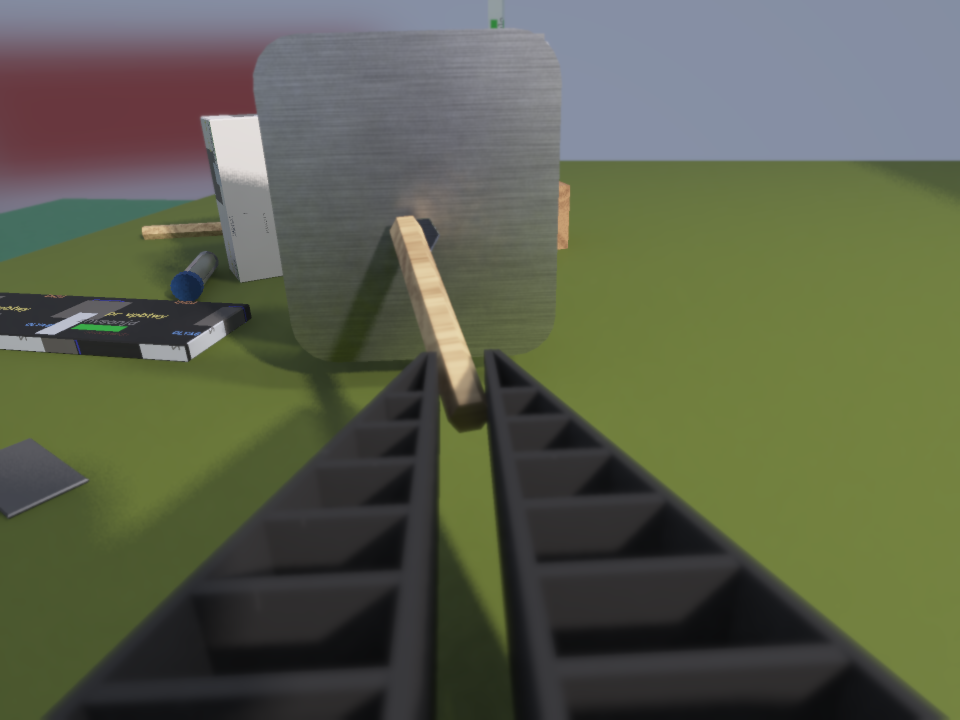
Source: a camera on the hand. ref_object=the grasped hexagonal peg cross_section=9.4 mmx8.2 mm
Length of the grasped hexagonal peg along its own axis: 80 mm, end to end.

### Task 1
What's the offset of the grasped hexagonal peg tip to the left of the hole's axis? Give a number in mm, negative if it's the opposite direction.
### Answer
4.3

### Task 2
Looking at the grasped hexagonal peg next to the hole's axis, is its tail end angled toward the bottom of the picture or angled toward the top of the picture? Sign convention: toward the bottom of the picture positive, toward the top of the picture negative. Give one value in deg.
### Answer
16

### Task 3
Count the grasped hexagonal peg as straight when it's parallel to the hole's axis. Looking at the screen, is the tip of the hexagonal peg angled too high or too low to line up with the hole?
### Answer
Too high

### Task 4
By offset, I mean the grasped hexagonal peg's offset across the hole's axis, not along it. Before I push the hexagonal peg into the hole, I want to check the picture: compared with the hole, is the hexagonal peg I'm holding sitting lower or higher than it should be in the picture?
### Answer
higher

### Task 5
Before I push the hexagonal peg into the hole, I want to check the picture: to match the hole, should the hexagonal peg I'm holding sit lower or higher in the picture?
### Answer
lower
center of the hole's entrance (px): (420,235)
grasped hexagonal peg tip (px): (405,229)
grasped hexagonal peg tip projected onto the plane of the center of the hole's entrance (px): (406,226)
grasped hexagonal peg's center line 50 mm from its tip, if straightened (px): (391,279)
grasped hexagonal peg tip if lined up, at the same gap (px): (420,238)
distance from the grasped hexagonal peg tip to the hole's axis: 5.1 mm
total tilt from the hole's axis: 20 degrees
